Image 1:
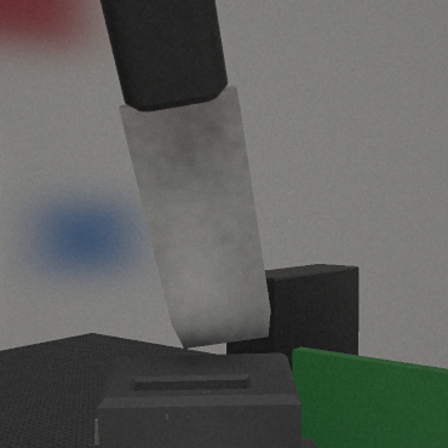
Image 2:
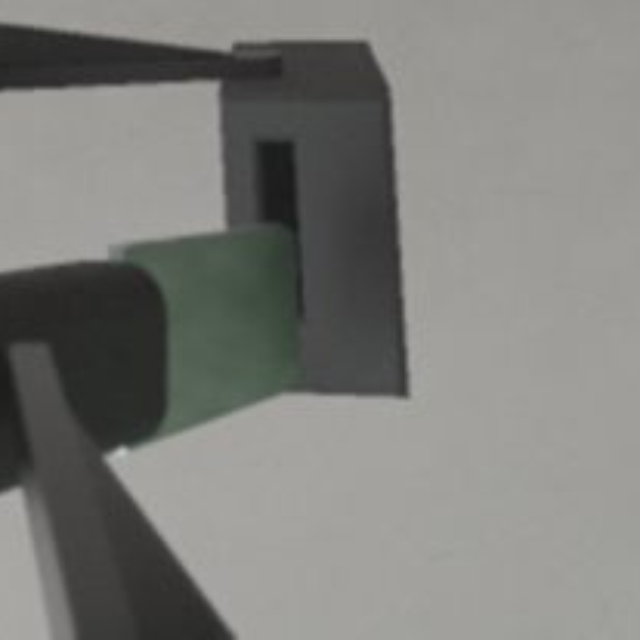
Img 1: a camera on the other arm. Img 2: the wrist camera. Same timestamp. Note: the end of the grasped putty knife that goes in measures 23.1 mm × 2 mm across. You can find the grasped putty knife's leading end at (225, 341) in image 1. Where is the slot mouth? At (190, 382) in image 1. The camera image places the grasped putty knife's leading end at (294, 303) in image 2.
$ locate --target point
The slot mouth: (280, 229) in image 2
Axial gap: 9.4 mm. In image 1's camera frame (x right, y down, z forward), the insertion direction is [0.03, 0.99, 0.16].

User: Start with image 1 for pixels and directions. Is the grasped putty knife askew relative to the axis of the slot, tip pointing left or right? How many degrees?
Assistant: right, 8°

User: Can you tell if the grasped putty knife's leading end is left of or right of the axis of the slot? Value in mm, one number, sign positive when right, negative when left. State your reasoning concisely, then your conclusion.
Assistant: Tip at (225, 341), slot at (190, 382)
Gap along the axis ≈ 9.4 mm
Pushed straight in, it lands at (226, 378)
Its miss has a component of 36.7 px right
Scale that way ≈ 4.18 px/mm
Offset = 36.7 / 4.18 = 8.8 mm
Answer: 8.8

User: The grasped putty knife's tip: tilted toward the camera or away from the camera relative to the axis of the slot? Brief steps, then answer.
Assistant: If it were straight, the grasped putty knife would be seen about 68° from end-on
It's seen about 49° from end-on
Its back end leans 68 - 49 = 19° toward the camera, so its tip points away from the camera
Answer: away

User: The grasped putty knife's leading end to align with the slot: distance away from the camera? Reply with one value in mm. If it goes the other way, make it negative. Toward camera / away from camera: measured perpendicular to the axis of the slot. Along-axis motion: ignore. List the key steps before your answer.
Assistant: Tip at (225, 341), slot at (190, 382)
Gap along the axis ≈ 9.4 mm
Pushed straight in, it lands at (226, 378)
Its miss has a component of 2.6 px away from the camera
Scale that way ≈ 1.86 px/mm
Offset = 2.6 / 1.86 = 1.4 mm
Answer: -1.4

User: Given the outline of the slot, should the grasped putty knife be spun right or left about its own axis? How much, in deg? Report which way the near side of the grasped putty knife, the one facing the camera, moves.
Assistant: 0°

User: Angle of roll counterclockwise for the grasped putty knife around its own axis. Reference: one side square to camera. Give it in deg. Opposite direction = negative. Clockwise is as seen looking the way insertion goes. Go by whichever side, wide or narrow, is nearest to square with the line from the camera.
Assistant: -4
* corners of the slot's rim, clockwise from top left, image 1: (135, 378), (245, 376), (247, 386), (132, 389)
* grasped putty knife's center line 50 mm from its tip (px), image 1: (188, 153)
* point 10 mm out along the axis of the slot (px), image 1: (188, 342)
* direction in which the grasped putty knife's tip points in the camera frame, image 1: [0.17, 0.87, 0.47]
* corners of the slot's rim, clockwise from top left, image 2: (257, 140), (294, 141), (304, 318), (267, 317)
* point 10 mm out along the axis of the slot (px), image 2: (280, 243)
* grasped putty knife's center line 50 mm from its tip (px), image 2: (157, 337)
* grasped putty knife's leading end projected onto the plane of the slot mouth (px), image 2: (294, 287)
